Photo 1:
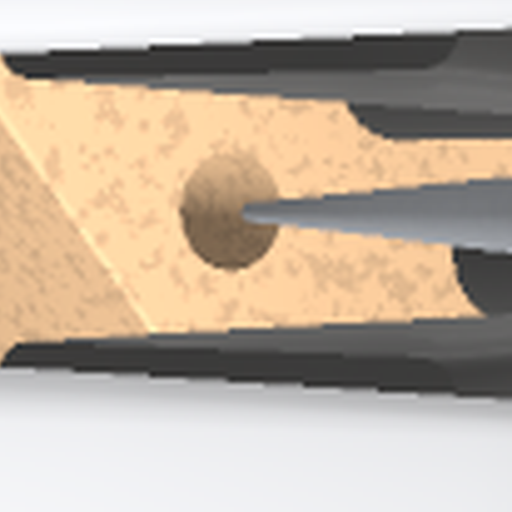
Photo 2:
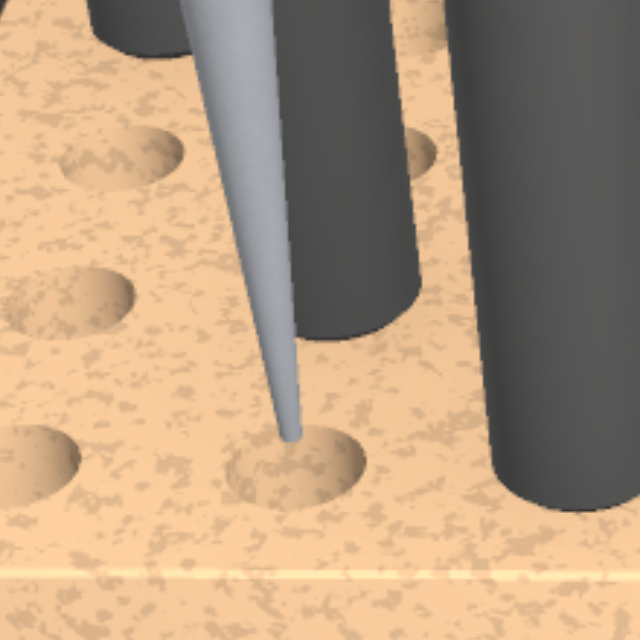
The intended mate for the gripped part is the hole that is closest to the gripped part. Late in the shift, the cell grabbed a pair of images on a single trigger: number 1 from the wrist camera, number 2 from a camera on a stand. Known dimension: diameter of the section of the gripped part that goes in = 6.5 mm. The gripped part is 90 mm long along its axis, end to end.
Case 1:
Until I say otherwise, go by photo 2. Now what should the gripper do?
It's lined up and straight, so push it straight in.
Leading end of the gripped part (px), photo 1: (249, 212)
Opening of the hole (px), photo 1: (231, 211)
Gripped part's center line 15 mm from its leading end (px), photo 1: (380, 213)
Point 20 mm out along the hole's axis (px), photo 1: (405, 212)
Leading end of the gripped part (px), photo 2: (291, 436)
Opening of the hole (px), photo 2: (295, 466)
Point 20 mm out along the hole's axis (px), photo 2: (252, 178)
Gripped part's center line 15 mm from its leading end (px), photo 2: (259, 220)
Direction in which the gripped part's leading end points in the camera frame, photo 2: [0.04, 0.78, 0.63]
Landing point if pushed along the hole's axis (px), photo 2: (296, 467)
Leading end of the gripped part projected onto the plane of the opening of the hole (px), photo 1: (231, 212)
